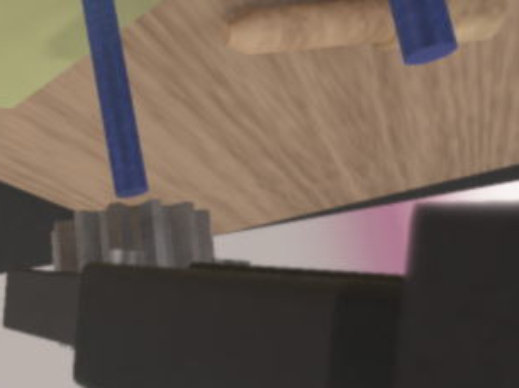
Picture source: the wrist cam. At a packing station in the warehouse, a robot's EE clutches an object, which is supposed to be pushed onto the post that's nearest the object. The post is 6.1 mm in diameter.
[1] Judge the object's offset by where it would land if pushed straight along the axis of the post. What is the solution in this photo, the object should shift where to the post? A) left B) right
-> B
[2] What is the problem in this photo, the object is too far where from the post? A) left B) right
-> A
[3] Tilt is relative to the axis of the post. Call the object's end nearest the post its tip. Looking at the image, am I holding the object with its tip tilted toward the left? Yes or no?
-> No
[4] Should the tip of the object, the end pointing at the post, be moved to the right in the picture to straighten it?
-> No
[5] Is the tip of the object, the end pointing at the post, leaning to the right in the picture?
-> Yes
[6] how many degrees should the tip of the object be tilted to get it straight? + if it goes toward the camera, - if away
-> +4°
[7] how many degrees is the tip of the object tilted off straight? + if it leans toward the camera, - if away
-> -4°
